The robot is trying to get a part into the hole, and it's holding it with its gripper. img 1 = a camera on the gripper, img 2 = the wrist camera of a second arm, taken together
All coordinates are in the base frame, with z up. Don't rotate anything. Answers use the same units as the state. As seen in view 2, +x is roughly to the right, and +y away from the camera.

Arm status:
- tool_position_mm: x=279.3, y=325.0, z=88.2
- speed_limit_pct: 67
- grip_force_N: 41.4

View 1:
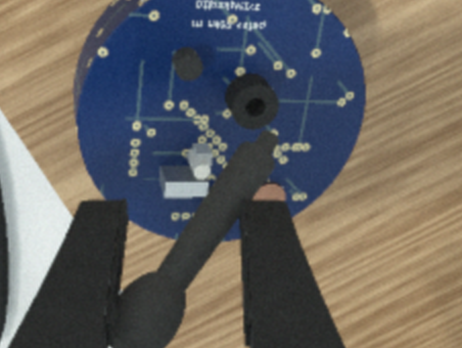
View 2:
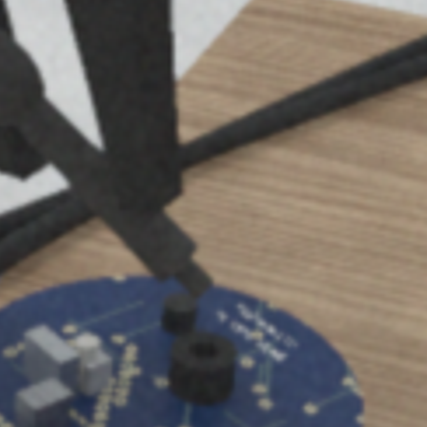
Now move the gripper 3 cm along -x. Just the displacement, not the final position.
x=-30.0, y=0.0, z=0.0
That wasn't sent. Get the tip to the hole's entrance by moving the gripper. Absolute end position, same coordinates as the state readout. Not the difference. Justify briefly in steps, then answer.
Now at x=279.3, y=325.0, z=88.2
Move by x=0.7, y=0.9, z=-10.4
x: 279.3 + 0.7 = 280.0
y: 325.0 + 0.9 = 325.9
z: 88.2 - 10.4 = 77.8
So: x=280.0, y=325.9, z=77.8
